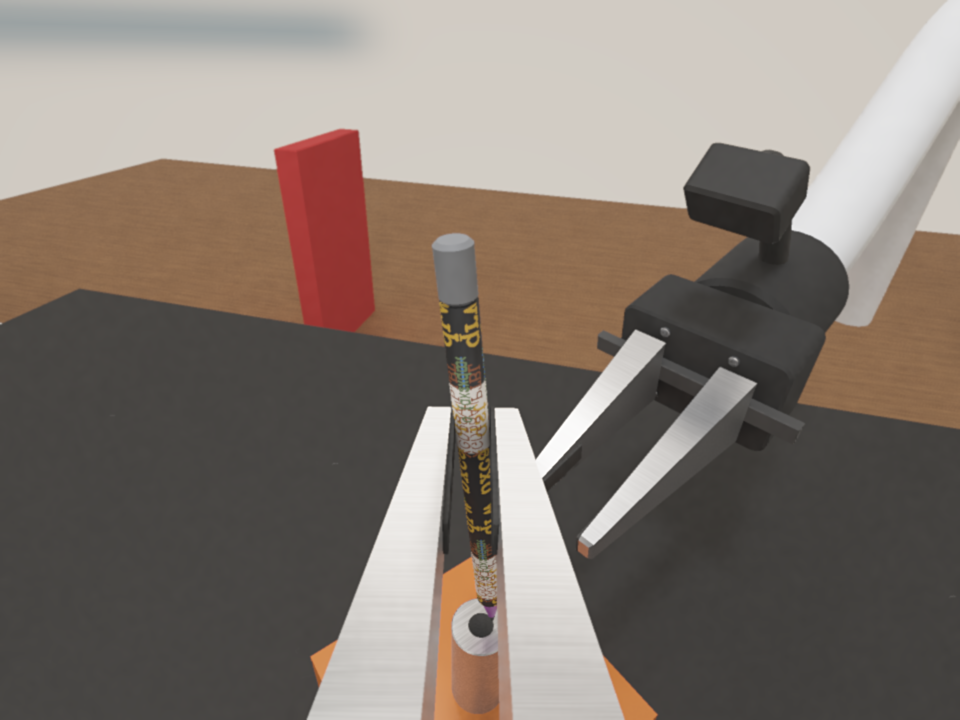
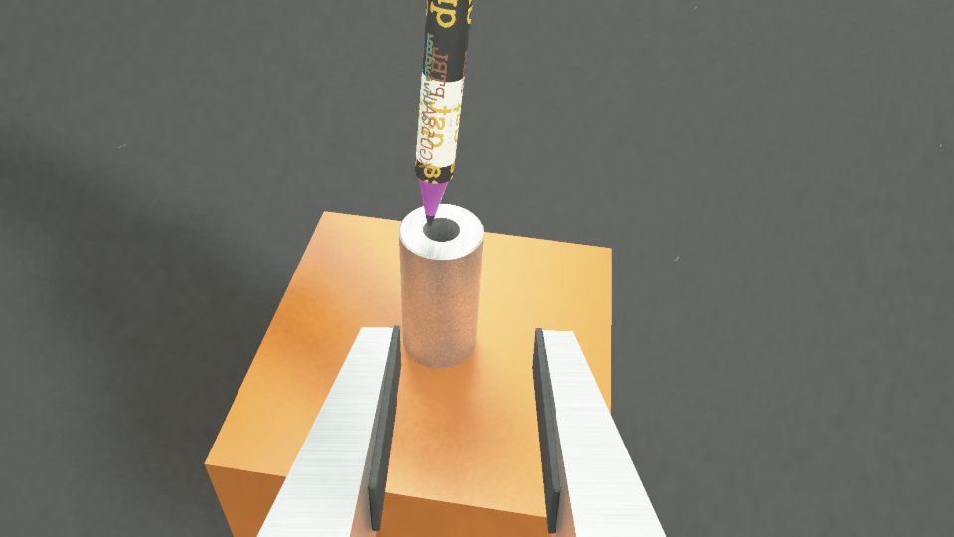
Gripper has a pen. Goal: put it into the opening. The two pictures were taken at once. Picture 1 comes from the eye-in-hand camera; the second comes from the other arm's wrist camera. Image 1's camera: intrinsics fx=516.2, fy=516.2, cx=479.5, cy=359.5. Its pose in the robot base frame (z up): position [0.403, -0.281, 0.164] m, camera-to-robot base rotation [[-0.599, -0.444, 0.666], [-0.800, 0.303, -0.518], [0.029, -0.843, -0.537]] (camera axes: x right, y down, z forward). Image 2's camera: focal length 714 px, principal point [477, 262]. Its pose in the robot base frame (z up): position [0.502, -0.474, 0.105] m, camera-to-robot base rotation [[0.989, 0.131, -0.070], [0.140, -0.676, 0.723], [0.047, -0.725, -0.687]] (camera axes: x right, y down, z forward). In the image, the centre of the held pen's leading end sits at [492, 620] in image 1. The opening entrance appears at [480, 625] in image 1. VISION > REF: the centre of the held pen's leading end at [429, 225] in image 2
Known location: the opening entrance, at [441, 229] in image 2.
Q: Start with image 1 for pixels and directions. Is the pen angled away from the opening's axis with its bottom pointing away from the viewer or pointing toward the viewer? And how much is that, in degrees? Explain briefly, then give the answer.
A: If it were straight, the pen would be seen about 31° from end-on
It's seen about 31° from end-on
Its top leans 31 - 31 = 0°
=> 0°
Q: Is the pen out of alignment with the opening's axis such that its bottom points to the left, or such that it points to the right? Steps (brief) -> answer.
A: Bottom at [492, 620]
50 mm back along its center line: [482, 521]
If it were straight, that would be at [499, 520]
The difference has a component of 17.4 px to the left
At about 3.48 px/mm, that's 17.4 / 3.48 = 5.0 mm
Its top leans asin(5.0 / 50) = 6° that way, so its bottom points to the right
=> Right
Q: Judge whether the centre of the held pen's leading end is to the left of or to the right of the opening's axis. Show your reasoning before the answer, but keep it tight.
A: Bottom at [492, 620], opening at [480, 625]
Gap along the axis ≈ 3.4 mm
Pushed straight in, it lands at [492, 625]
Its miss has a component of 11.0 px to the right
Scale that way ≈ 2.91 px/mm
Offset = 11.0 / 2.91 = 3.8 mm
=> Right
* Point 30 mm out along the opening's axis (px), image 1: [483, 570]
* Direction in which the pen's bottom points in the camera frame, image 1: [0.07, 0.84, 0.54]
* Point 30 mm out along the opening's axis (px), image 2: [443, 122]
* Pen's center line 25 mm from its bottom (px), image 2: [438, 130]
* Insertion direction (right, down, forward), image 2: [-0.05, 0.72, 0.69]
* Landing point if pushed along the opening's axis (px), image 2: [429, 235]
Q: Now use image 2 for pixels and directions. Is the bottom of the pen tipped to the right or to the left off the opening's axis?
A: Left
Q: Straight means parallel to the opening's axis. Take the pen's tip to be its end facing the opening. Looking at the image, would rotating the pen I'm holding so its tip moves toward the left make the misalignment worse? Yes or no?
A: Yes
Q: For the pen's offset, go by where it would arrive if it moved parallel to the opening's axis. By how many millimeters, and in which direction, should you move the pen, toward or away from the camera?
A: 2.5 mm away from the camera
